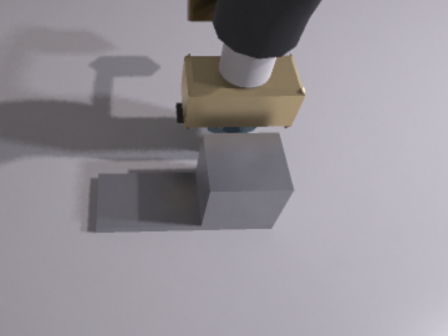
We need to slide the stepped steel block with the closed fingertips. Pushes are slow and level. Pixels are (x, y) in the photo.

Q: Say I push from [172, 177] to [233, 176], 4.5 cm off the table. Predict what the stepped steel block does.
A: It slides along with almost no turn.

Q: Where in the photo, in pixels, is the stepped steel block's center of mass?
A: [223, 185]

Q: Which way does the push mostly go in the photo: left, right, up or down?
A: right
